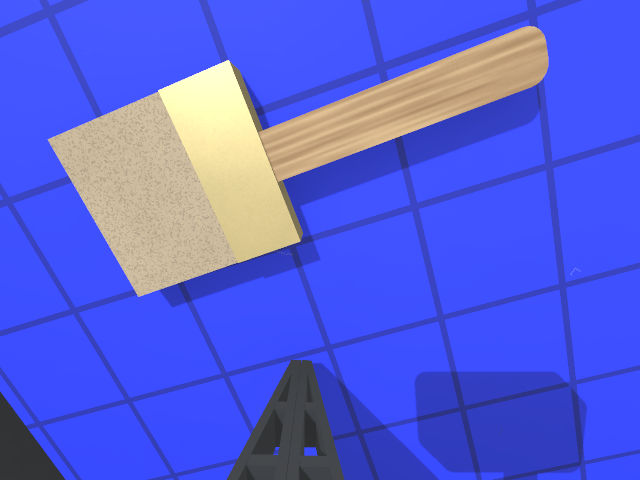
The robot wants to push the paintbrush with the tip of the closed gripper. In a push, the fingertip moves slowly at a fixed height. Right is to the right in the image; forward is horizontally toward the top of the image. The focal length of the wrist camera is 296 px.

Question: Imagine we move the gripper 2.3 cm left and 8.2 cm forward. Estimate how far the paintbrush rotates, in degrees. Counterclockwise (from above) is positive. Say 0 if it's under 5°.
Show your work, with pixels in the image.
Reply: The push goes from [301, 374] to [236, 192].
In the image, it goes mostly up.
The center of mass is at [250, 165].
The push's line passes left of the center of mass.
Pushing up, left of the center of mass, turns it clockwise.
Answer: -14

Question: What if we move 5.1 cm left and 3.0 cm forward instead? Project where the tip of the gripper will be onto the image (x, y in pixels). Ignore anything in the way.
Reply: [181, 314]
